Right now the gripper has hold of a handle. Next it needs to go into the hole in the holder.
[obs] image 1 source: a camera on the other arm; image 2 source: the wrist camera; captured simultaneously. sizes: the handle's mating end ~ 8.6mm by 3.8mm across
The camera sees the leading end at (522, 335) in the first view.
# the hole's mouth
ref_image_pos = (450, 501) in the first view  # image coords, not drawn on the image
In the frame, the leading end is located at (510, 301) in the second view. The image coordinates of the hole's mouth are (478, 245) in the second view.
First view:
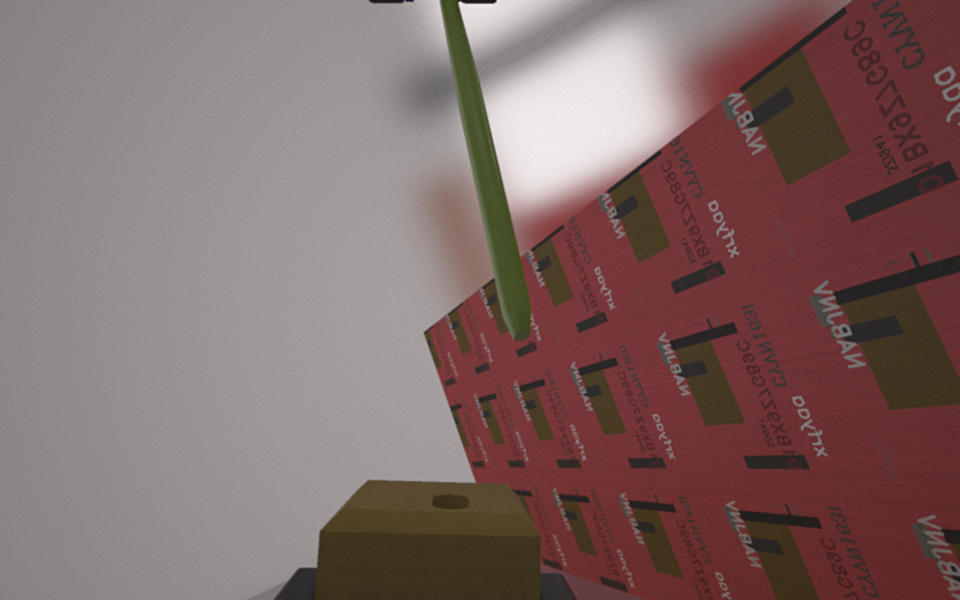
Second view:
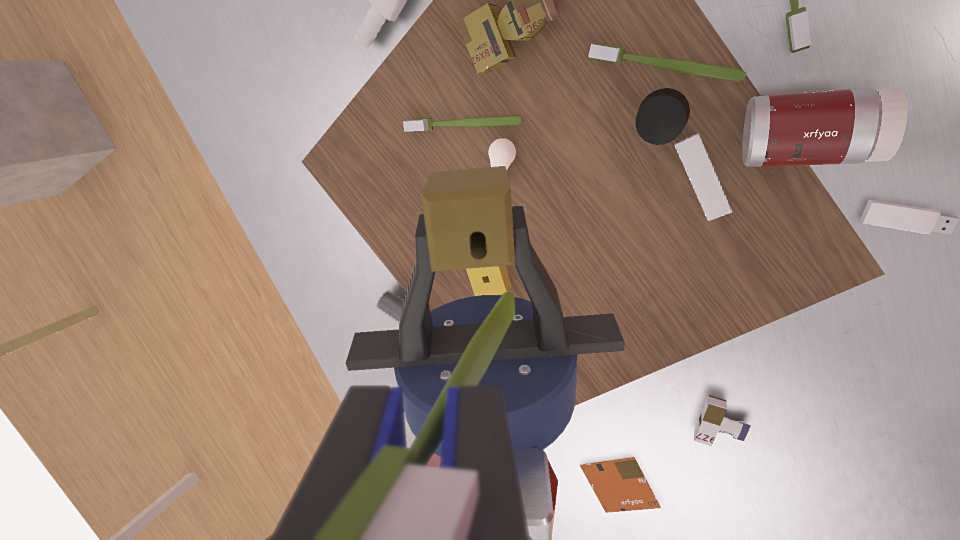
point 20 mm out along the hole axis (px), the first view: (456, 372)
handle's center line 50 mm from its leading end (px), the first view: (462, 64)
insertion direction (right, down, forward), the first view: [-0.04, 0.99, -0.14]
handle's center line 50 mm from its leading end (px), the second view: (471, 367)
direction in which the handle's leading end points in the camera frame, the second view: [0.23, -0.21, 0.95]
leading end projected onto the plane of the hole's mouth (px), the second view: (506, 269)
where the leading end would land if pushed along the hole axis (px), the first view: (517, 518)
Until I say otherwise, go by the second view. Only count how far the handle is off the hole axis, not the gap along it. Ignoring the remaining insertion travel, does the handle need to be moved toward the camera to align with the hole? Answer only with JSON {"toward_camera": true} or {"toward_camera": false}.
{"toward_camera": true}
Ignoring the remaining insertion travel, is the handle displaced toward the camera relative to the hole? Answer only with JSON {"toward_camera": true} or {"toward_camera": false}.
{"toward_camera": false}
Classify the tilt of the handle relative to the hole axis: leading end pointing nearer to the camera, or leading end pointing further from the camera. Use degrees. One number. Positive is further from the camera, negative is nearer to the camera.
11.4
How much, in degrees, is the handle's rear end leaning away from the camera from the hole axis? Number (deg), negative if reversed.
-11.4
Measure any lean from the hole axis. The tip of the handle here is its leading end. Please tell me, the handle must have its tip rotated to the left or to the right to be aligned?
To the left.
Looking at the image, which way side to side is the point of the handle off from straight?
Right
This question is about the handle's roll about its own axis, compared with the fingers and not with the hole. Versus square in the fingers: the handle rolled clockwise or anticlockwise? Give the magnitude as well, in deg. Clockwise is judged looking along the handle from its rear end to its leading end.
anticlockwise, 2.8 deg
